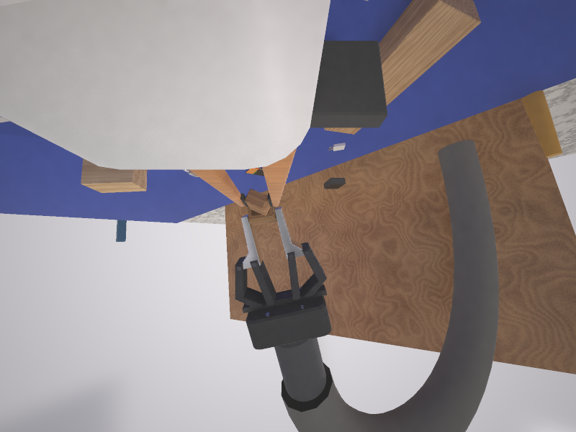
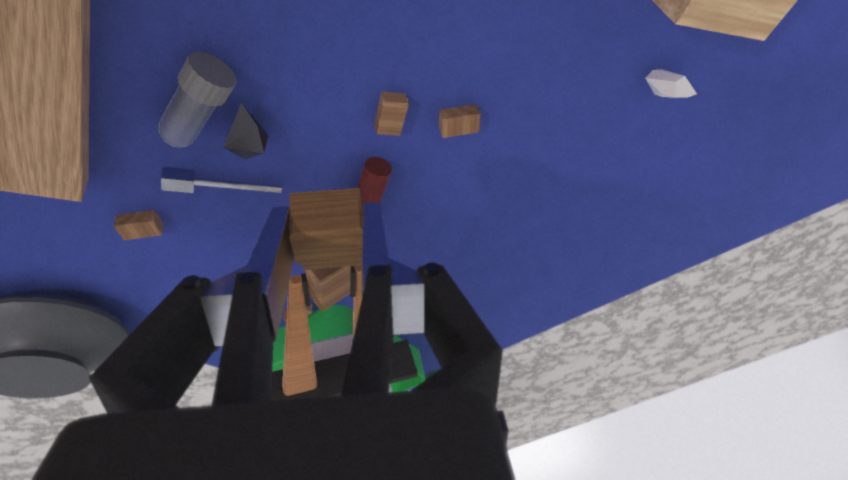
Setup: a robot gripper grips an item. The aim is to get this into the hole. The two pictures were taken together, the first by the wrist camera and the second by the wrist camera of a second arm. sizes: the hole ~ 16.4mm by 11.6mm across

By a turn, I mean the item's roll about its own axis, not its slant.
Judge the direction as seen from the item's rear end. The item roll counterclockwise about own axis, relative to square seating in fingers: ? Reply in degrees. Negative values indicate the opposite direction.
-24
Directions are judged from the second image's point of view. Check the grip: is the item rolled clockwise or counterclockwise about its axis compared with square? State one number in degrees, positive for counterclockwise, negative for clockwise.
+24
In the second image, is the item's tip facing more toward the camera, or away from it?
toward
